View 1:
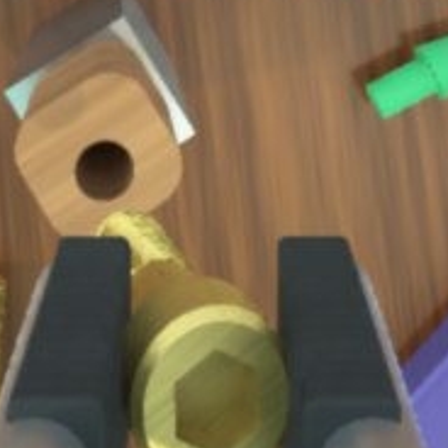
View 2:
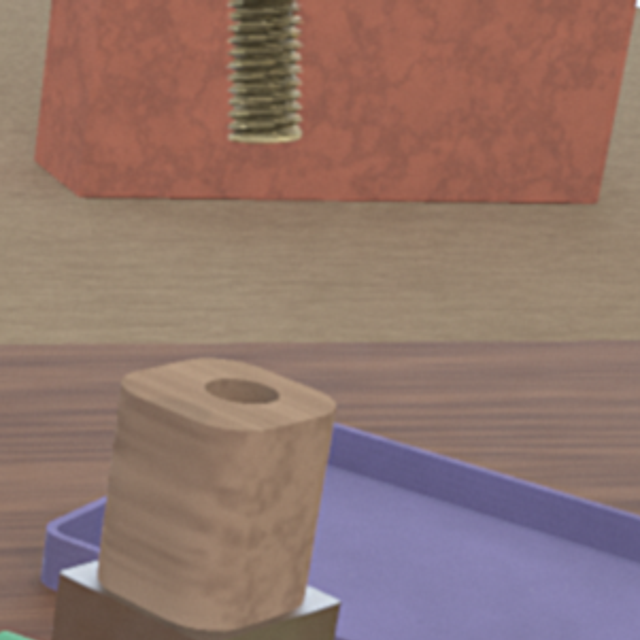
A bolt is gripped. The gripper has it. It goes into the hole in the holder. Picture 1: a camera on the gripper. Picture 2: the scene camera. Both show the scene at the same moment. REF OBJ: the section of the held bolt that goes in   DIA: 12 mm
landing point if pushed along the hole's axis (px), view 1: (123, 165)

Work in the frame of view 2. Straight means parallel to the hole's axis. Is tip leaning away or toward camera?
toward

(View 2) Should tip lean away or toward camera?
away
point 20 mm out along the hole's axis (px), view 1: (104, 206)
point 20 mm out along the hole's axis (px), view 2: (259, 274)
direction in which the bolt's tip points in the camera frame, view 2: [0.04, 0.96, 0.27]
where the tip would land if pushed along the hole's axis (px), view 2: (229, 383)
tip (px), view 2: (264, 139)
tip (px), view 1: (127, 246)

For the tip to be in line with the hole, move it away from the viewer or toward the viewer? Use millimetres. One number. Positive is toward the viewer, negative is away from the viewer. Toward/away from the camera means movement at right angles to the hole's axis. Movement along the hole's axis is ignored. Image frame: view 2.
3.3
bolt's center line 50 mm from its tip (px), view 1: (200, 373)
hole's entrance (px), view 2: (242, 391)
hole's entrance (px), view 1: (104, 170)

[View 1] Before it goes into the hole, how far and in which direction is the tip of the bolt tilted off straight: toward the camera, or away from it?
6° away from the camera

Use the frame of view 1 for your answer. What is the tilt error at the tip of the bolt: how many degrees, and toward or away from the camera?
6° away from the camera

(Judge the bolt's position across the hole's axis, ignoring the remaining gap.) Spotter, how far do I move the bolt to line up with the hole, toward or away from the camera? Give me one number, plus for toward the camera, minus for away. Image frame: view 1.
-0.9 mm

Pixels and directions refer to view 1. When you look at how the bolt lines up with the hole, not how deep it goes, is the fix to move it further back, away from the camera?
Yes

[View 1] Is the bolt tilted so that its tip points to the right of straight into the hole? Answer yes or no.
no
